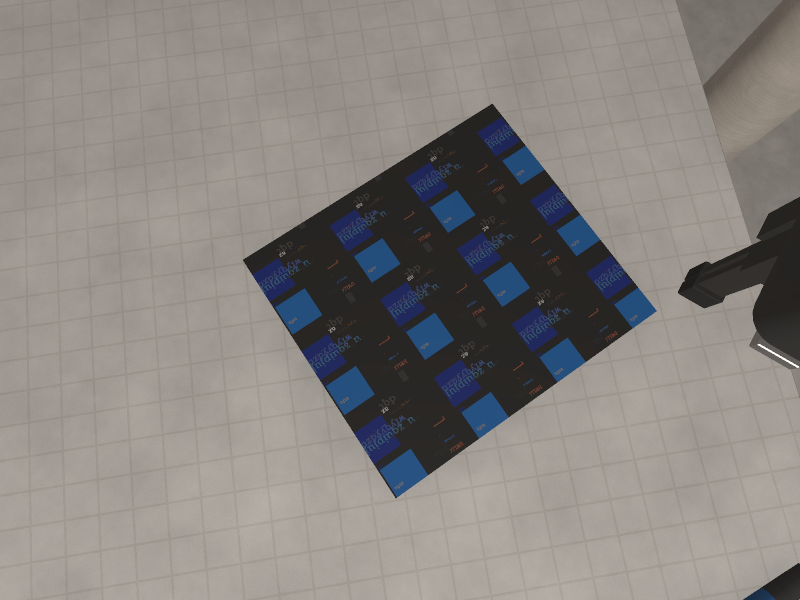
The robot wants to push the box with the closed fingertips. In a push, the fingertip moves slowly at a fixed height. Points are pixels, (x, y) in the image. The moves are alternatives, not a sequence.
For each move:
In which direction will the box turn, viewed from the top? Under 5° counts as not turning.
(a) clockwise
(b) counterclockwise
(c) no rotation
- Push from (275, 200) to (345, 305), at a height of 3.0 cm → b
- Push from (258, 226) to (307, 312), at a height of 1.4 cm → b
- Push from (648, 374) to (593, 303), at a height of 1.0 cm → b
